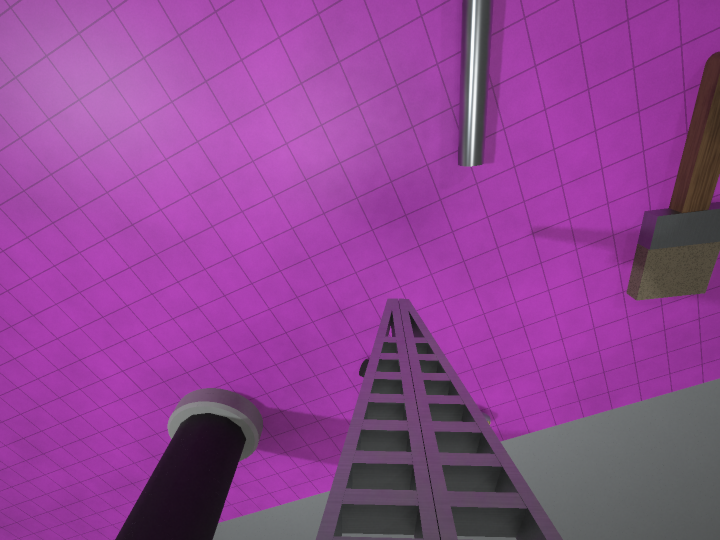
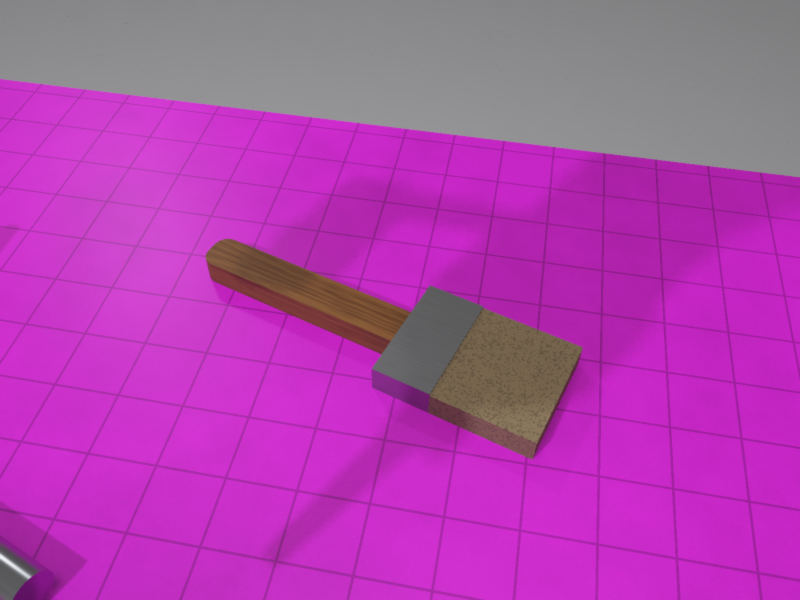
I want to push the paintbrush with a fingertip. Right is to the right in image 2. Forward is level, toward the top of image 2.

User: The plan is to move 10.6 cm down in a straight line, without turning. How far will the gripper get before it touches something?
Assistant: All the way
